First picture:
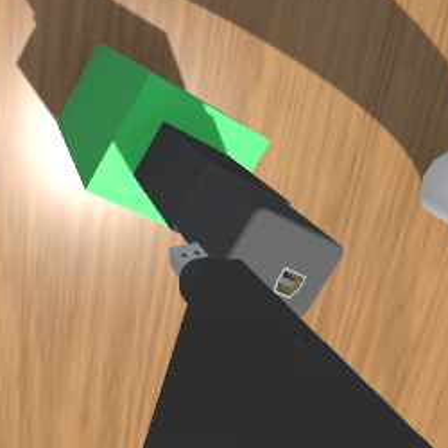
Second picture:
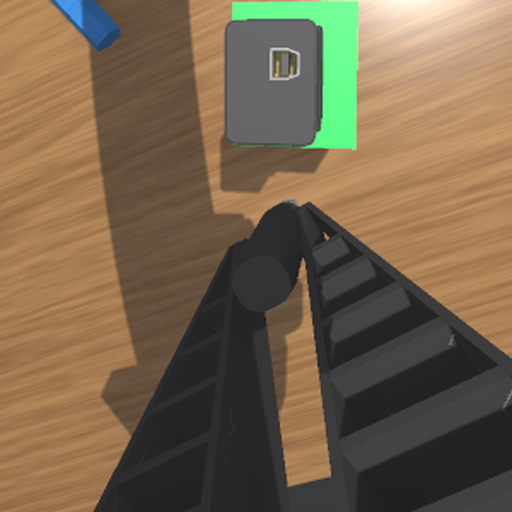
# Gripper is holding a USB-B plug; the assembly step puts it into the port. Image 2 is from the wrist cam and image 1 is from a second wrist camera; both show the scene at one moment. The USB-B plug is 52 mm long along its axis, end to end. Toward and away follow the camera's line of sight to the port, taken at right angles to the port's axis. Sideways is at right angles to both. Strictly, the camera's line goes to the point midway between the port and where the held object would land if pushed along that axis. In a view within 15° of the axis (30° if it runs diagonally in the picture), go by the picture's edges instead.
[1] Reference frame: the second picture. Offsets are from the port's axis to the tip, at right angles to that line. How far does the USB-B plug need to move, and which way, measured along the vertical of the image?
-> 42.8 mm toward the top
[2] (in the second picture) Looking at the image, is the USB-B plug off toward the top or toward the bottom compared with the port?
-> It's off toward the bottom of the image.
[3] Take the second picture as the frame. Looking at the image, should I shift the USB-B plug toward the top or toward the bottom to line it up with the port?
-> Shift it toward the top of the image.
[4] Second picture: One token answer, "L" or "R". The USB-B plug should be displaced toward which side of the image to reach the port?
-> L
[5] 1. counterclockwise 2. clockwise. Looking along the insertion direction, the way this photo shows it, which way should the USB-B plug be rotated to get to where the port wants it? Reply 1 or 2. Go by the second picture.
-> 2
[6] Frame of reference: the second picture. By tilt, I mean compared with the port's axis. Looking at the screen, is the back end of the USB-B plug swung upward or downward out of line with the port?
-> upward
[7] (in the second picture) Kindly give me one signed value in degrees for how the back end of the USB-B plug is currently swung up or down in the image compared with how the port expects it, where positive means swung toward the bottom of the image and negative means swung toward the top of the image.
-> -1.7°
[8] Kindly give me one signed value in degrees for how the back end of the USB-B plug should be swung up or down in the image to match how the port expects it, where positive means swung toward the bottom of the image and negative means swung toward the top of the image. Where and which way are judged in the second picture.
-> +1.7°
